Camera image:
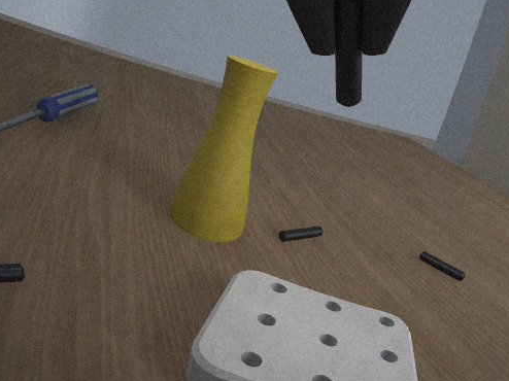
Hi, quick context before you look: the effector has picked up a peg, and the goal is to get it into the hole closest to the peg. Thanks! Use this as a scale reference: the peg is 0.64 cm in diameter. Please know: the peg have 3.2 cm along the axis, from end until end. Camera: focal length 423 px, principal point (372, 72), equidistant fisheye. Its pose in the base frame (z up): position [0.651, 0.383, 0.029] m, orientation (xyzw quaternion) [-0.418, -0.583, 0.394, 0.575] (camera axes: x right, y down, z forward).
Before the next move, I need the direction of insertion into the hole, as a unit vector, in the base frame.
[0.00, 0.00, -1.00]
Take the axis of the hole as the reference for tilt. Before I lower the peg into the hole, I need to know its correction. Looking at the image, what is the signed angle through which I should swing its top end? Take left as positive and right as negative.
-16°
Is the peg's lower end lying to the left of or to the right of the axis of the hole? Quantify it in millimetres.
1.9 mm right
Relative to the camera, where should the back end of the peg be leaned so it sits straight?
Away from the camera
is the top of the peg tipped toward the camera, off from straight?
yes
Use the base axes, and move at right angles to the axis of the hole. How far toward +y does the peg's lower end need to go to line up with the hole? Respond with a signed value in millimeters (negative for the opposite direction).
-1.8
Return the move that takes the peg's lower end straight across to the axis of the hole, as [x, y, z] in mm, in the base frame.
[5.4, -1.8, 0.0]
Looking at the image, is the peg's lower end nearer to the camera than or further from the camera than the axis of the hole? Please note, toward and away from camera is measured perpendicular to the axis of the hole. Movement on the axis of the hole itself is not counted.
Further
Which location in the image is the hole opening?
(251, 359)
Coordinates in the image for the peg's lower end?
(348, 101)
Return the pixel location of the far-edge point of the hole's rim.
(253, 352)
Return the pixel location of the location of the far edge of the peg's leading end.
(349, 96)
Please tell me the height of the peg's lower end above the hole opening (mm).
83.7
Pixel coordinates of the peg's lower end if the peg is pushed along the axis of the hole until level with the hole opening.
(260, 350)
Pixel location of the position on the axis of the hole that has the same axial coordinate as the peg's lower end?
(340, 101)
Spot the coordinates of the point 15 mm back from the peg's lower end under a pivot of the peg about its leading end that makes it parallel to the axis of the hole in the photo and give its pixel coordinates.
(369, 45)
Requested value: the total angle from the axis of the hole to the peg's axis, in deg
35
